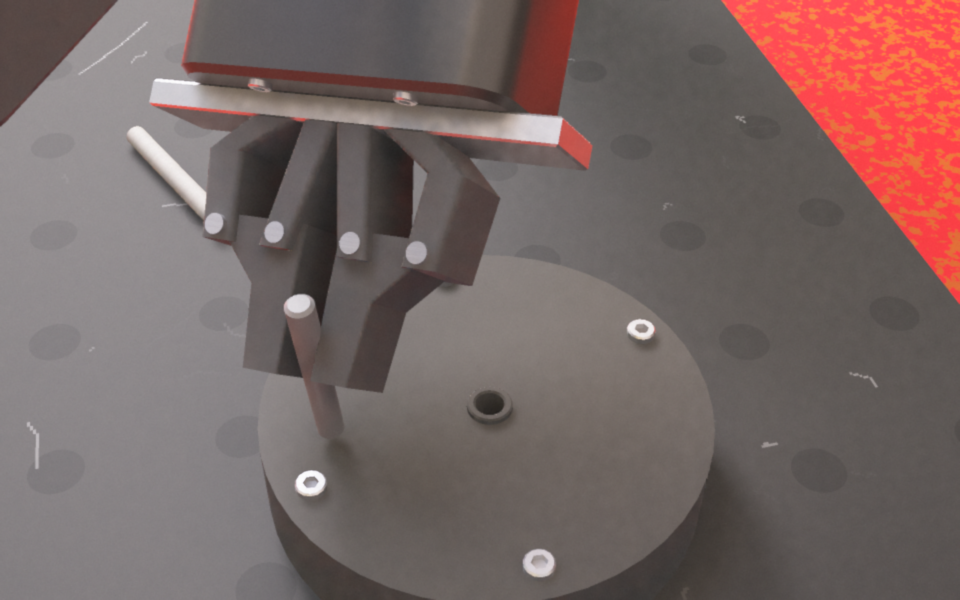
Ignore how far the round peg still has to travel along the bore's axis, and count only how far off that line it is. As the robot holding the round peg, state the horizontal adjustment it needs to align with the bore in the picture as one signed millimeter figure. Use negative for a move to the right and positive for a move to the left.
-36.7 mm
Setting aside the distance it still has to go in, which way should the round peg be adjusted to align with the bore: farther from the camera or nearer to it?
Farther
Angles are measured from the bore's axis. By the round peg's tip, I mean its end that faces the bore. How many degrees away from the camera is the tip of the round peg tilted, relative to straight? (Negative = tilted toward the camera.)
6°
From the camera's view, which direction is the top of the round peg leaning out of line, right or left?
Left
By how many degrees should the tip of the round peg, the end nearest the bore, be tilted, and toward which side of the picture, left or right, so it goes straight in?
4° to the left
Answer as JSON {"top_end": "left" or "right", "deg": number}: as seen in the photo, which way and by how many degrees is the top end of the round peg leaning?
{"top_end": "left", "deg": 4}
